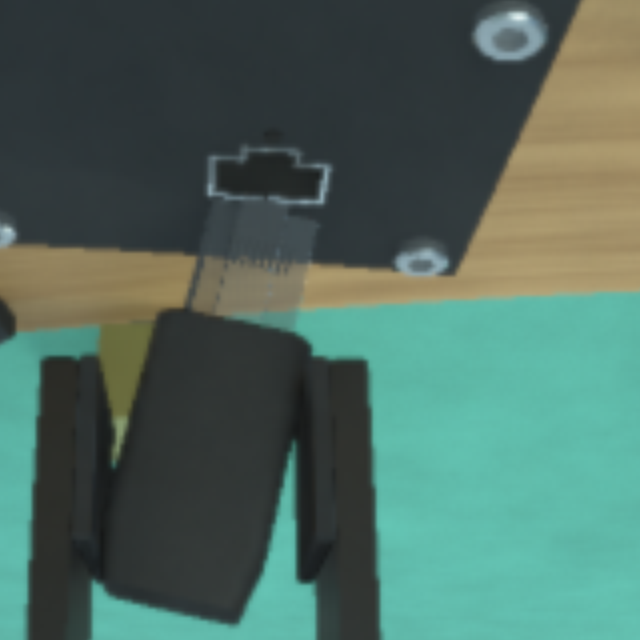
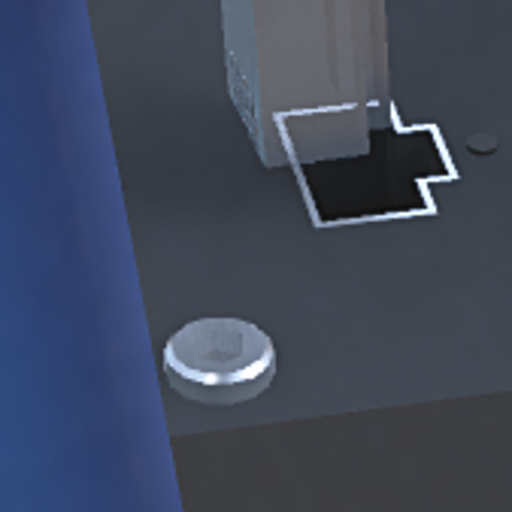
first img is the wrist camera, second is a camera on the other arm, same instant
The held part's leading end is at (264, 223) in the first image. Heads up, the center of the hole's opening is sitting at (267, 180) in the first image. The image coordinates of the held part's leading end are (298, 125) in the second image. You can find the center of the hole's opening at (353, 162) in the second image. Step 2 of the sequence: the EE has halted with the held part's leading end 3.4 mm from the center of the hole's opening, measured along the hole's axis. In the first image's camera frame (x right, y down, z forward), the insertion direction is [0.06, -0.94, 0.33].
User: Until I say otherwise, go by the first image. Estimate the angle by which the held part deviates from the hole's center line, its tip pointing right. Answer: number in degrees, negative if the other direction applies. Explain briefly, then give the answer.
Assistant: Tip at (264, 223)
30 mm back along its center line: (201, 476)
If it were straight, that would be at (249, 481)
The difference has a component of 47.7 px left
At about 9.97 px/mm, that's 47.7 / 9.97 = 4.8 mm
Its rear end leans asin(4.8 / 30) = 9° that way, so its tip points right
Final answer: 9
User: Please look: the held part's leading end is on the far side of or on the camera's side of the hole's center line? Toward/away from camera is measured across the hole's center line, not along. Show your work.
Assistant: The first image: tip at (264, 223), hole at (267, 180)
The second image: tip at (298, 125), hole at (353, 162)
Let g be the gap along the axis, d the offset away from the first image's camera, and s the offset to the right in the first image
s ≈ -0.1 mm
In the first image it looks 4.8 mm out along the axis: 0.83 g + 0.55 d = 4.8
In the second image it looks -3.5 mm across the axis (right is positive): -0.97 d + 0.25 s = -3.5
Solving: g = 3.4 mm, d = 3.6 mm
Final answer: Far side
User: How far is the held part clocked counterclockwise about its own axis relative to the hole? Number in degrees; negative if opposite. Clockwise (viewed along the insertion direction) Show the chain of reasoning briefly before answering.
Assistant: Across its tip, its midline runs from (213, 212) to (315, 234)
Matched to the hole, that would run from (213, 212) to (315, 234)
So it's rolled about 0°
Final answer: 0
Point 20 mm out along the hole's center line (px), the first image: (258, 345)
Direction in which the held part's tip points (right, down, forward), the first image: [0.22, -0.92, 0.32]
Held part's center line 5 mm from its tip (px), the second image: (293, 52)
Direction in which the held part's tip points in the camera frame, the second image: [0.01, 0.81, 0.59]
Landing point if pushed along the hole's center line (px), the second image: (299, 169)
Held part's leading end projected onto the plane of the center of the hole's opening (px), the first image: (266, 198)
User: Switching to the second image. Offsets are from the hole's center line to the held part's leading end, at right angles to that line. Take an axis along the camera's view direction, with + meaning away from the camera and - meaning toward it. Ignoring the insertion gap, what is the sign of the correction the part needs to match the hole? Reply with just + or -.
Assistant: +
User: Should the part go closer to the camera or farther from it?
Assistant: Farther
